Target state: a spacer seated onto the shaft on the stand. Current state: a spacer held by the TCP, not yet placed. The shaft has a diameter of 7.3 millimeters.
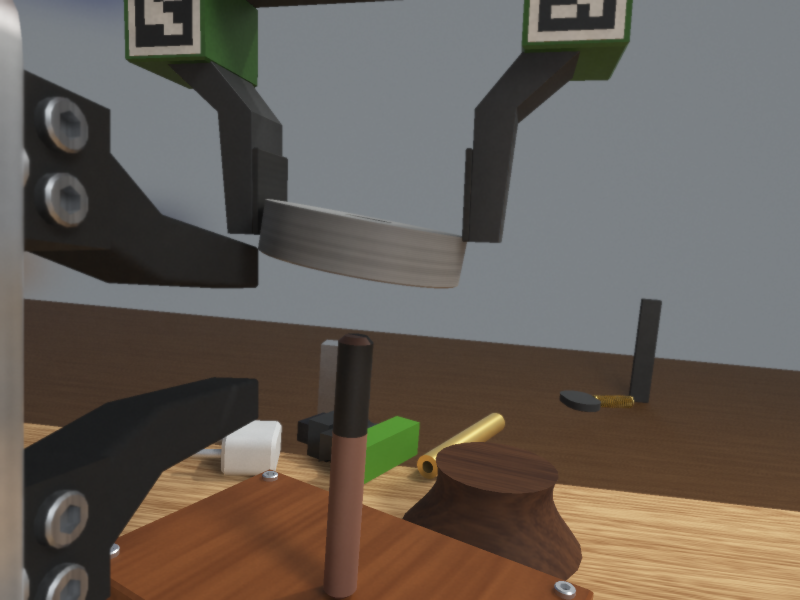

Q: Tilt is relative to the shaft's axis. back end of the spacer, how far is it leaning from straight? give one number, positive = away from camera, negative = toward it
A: -2°

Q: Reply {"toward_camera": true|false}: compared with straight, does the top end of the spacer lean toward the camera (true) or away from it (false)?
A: {"toward_camera": true}

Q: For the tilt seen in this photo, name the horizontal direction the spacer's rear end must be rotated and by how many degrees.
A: Left, 6°

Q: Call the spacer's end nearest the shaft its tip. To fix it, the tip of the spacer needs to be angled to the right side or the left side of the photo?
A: It needs to be angled to the right side.

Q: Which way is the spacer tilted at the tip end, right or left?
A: Left
